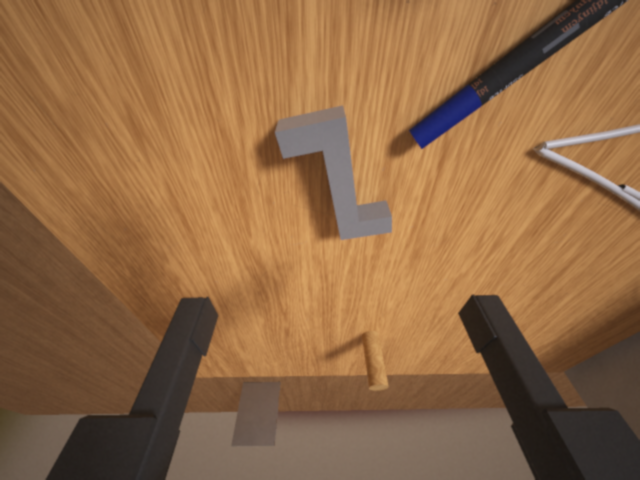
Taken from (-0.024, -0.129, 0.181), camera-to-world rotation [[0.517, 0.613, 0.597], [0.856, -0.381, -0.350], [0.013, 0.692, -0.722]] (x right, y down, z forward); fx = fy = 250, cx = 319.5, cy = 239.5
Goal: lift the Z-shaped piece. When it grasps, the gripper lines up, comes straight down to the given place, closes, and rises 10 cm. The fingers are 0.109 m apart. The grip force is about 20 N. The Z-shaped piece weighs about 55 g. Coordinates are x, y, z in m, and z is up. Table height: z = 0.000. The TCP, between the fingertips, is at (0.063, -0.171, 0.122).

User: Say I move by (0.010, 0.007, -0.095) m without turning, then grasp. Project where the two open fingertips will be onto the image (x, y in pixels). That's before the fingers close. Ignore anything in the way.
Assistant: (270, 193) and (420, 192)

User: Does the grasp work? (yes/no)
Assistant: no
